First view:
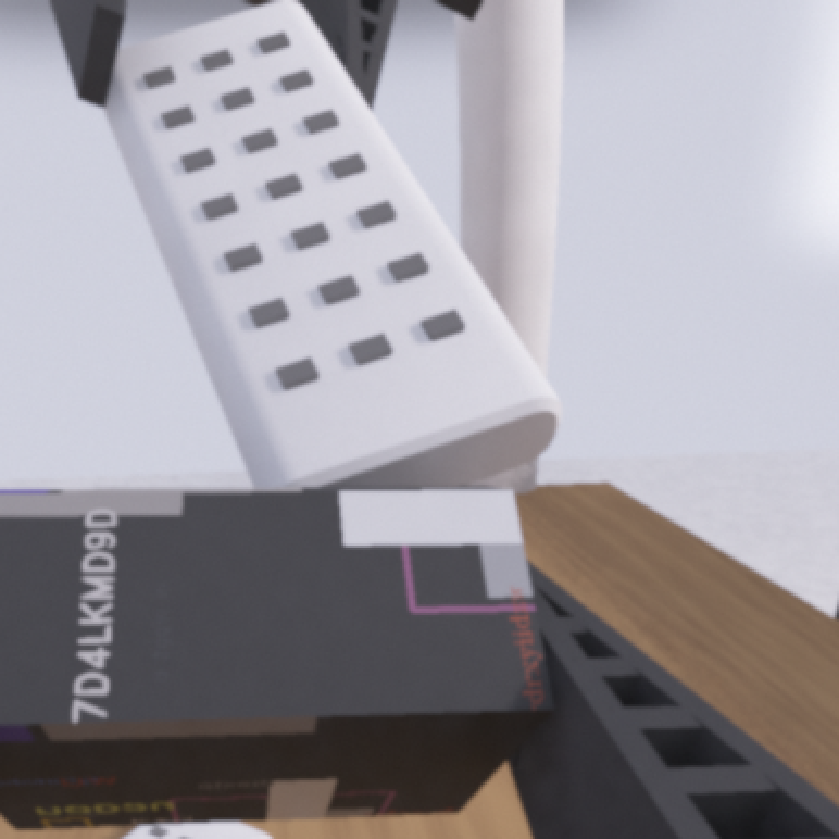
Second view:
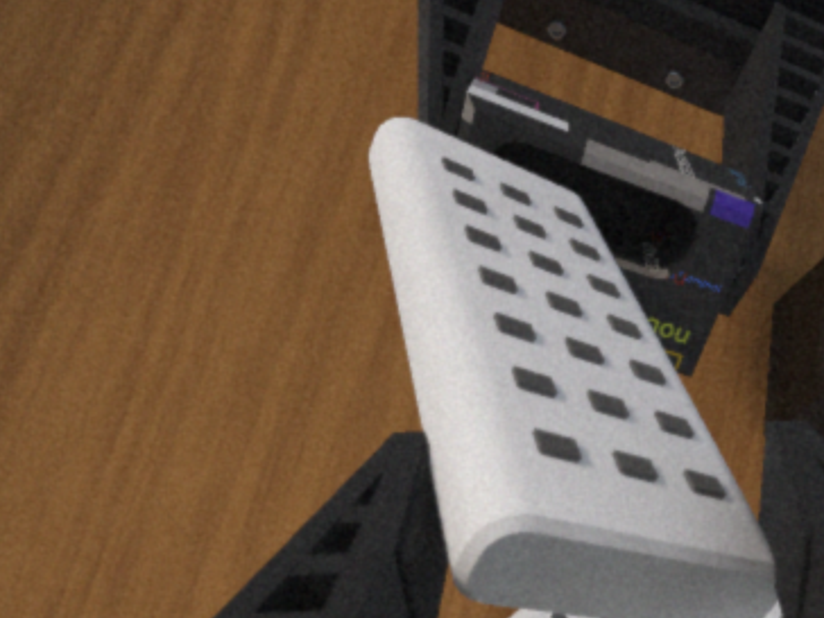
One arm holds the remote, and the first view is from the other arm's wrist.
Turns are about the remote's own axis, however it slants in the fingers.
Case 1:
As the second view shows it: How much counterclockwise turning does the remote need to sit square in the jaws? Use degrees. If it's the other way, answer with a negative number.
30.3
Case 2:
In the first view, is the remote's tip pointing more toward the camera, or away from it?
Toward
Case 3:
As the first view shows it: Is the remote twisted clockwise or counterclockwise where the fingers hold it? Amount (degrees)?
30.3 deg counterclockwise
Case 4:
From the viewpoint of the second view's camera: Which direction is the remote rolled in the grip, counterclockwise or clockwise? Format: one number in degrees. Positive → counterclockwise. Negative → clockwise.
-30.3
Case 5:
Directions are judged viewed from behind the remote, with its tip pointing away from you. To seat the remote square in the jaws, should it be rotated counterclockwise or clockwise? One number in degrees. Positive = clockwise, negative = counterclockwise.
-30.3
